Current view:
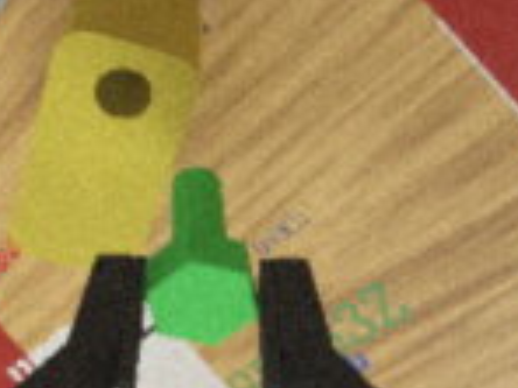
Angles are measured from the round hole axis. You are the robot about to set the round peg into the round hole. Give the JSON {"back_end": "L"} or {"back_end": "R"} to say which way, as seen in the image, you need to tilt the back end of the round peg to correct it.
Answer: {"back_end": "L"}

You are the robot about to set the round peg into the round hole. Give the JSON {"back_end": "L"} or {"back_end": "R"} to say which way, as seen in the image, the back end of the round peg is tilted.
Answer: {"back_end": "R"}

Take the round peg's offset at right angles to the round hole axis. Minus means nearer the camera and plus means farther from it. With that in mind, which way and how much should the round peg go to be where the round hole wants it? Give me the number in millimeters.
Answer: -20 mm

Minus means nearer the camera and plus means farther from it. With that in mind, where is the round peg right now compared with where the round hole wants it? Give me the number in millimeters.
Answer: +20 mm

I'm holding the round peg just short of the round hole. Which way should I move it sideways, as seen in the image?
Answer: Left.
